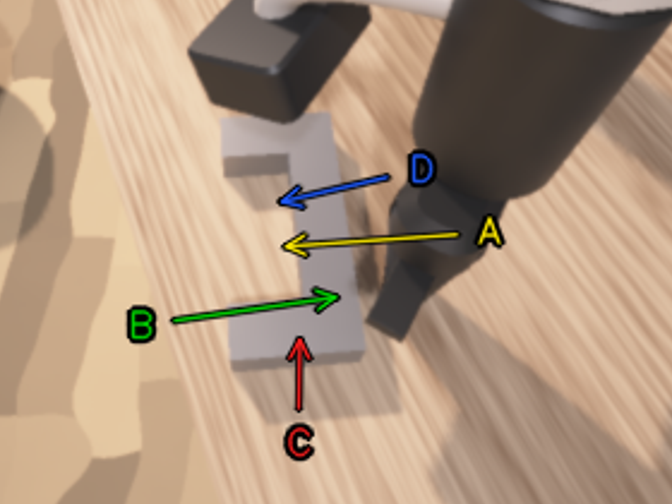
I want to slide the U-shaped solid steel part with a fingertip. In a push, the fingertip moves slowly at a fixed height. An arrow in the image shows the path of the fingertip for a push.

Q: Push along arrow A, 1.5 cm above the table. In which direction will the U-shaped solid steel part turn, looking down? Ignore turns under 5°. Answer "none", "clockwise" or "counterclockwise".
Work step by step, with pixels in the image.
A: The push goes from [457, 234] to [286, 246].
In the image, it goes mostly left.
The center of mass is at [298, 230]. Projected to the push's height, it's at [299, 225].
The push's line passes below the center of mass.
Pushing left, below the center of mass, turns it clockwise.
Answer: clockwise
